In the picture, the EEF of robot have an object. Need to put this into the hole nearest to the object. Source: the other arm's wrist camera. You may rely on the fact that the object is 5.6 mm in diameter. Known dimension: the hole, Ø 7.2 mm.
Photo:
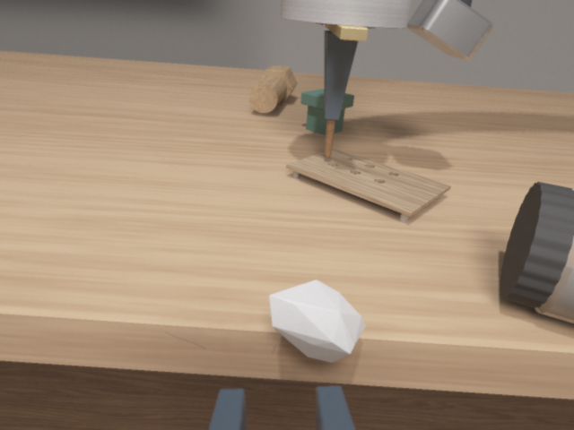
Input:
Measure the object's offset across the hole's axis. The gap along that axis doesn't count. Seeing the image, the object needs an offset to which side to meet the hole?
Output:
The right
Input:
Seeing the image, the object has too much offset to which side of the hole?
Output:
The left
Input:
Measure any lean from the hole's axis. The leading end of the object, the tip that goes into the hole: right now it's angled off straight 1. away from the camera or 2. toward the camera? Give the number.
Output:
2
